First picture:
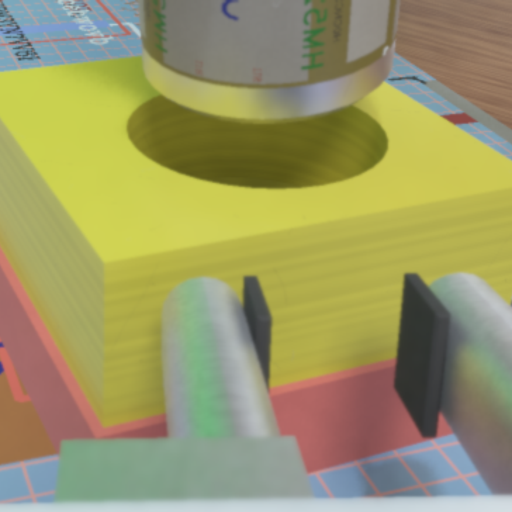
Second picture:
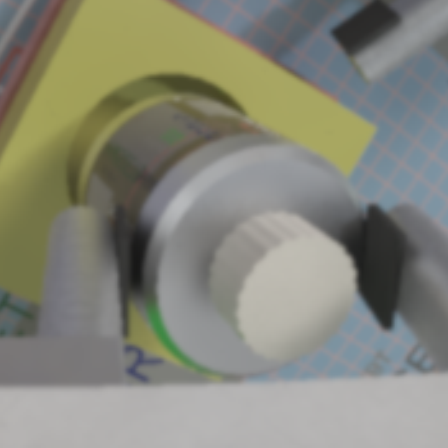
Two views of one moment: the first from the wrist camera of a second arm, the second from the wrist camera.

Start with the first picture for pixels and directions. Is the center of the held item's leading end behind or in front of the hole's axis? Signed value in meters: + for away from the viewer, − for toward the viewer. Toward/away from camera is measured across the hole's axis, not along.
0.0013
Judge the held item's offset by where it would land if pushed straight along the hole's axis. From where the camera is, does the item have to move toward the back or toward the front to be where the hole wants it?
front
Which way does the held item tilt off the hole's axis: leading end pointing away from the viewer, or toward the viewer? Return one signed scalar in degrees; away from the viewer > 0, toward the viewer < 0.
7
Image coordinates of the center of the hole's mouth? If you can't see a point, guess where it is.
(256,130)
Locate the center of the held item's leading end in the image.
(266,67)
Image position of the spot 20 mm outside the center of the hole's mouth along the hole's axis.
(266,24)
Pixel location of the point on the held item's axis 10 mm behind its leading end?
(267,14)
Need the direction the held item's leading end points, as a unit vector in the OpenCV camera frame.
[0.07, 0.75, 0.66]
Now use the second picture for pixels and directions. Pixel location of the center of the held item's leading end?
(170,188)
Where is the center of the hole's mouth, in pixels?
(166,172)
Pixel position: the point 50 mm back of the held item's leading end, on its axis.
(266,271)
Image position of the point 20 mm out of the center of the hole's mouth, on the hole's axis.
(184,198)
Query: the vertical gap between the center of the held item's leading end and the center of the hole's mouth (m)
0.0118 m
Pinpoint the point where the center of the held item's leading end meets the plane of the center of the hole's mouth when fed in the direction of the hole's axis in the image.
(160,173)
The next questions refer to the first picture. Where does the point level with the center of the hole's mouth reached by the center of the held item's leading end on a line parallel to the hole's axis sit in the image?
(260,127)
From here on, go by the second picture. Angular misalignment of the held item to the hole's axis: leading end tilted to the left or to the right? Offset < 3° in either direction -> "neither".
left
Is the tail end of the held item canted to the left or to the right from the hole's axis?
right
